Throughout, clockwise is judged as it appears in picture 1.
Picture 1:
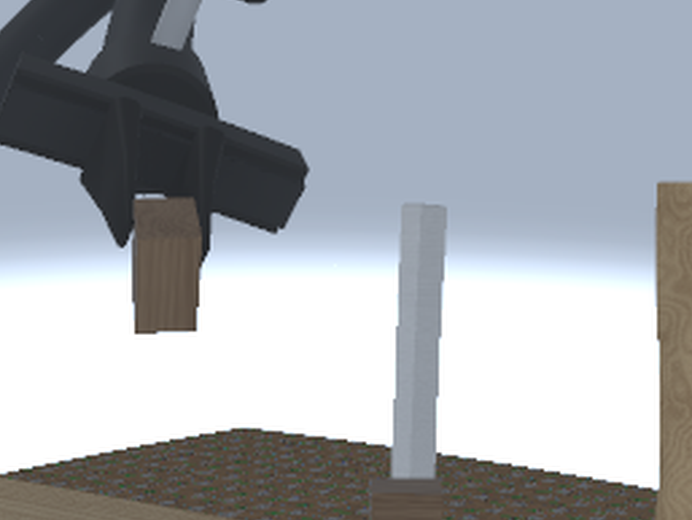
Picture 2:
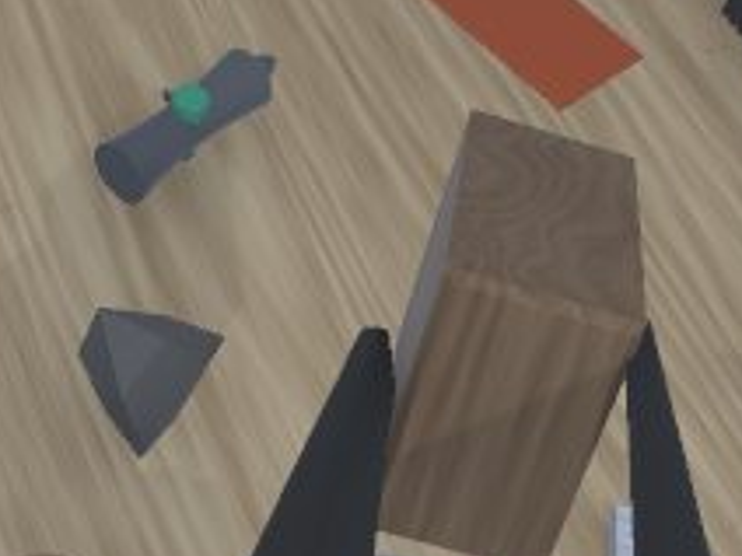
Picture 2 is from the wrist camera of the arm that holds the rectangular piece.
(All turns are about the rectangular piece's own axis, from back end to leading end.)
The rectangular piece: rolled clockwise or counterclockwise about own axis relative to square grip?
Counterclockwise

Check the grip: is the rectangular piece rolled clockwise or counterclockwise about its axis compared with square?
Counterclockwise
